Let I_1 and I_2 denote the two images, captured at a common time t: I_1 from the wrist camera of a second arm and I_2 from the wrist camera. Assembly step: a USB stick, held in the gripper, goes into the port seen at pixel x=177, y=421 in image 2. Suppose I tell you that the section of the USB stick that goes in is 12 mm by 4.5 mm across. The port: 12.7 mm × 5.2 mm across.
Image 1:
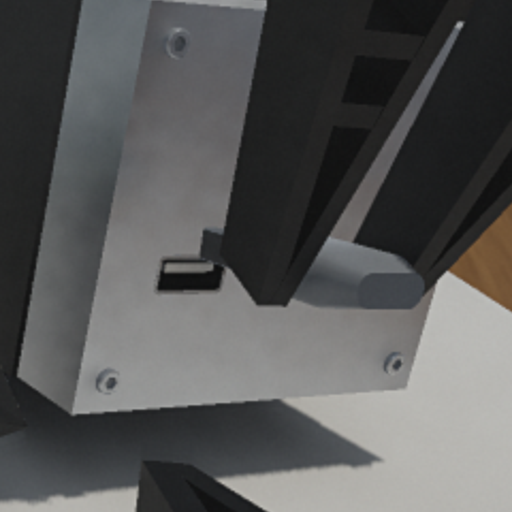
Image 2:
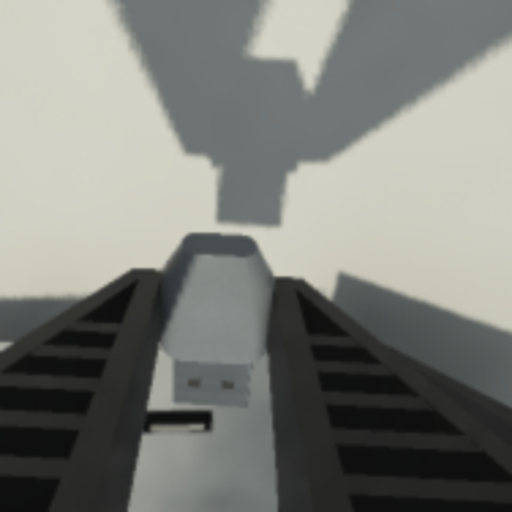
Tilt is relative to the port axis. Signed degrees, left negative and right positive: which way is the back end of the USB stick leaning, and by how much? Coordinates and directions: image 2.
+4.7°

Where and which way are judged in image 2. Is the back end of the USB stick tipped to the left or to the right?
right

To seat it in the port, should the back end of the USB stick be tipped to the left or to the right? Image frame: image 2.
left

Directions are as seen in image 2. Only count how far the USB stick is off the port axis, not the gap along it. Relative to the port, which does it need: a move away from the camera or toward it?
away

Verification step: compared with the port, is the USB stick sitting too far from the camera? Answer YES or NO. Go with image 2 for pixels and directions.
NO

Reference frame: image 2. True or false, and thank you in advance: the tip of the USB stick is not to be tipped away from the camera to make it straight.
True

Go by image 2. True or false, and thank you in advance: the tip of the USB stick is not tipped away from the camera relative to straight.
False

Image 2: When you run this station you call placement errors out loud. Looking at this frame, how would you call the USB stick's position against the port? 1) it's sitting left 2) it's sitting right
2

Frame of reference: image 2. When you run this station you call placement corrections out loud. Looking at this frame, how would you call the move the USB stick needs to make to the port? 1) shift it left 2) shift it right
1

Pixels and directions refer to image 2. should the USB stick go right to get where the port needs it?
no
